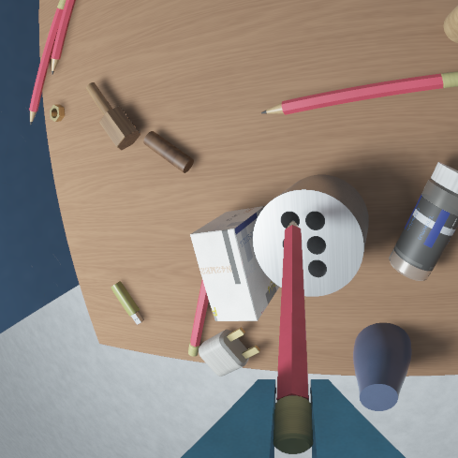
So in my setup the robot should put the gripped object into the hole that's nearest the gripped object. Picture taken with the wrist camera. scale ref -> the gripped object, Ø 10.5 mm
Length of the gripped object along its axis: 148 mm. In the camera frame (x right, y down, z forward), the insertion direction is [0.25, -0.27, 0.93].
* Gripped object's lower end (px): (293, 220)
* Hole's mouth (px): (290, 220)
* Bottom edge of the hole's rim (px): (290, 230)
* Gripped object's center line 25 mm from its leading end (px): (293, 239)
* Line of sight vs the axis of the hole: 22°
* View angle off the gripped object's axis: 23°
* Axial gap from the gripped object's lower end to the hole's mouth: 6.9 mm
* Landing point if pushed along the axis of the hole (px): (295, 217)
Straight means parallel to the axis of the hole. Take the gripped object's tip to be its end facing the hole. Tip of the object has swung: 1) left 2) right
1
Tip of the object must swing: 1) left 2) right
2
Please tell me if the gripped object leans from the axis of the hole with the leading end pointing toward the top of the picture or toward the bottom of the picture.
Up
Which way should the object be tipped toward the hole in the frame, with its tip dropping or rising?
dropping
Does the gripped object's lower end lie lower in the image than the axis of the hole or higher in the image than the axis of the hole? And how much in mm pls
2.2 mm higher
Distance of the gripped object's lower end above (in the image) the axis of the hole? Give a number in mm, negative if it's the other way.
2.2
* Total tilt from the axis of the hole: 16°
